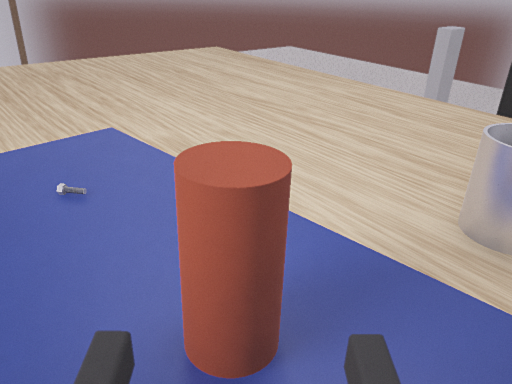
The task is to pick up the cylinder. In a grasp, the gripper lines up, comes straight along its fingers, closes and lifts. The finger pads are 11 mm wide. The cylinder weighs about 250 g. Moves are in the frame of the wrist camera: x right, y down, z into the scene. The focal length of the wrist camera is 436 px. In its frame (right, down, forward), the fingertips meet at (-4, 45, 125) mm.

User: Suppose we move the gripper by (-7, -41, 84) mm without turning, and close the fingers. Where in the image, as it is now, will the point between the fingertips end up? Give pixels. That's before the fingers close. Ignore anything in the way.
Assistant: (232, 200)

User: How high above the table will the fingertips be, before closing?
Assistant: 97 mm

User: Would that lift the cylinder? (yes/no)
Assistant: yes

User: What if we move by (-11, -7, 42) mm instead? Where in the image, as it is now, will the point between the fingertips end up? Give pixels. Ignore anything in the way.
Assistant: (215, 291)

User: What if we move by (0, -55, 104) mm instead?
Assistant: (247, 173)

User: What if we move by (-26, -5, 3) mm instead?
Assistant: (152, 328)
